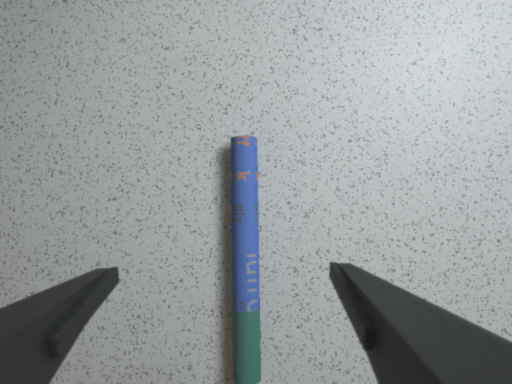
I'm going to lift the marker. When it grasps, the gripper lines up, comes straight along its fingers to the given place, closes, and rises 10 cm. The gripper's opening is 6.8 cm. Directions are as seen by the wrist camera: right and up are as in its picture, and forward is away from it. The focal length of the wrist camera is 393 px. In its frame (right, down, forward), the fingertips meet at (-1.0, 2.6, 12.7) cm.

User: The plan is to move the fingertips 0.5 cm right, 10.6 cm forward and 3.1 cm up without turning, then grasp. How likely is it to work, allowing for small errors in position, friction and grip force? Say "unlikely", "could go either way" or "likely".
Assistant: likely

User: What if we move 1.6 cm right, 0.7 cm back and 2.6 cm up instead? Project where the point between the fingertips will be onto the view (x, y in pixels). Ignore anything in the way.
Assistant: (275, 191)

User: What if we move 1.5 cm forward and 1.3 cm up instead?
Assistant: (227, 227)

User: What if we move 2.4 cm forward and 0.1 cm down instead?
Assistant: (229, 261)

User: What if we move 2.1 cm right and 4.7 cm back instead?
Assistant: (306, 318)
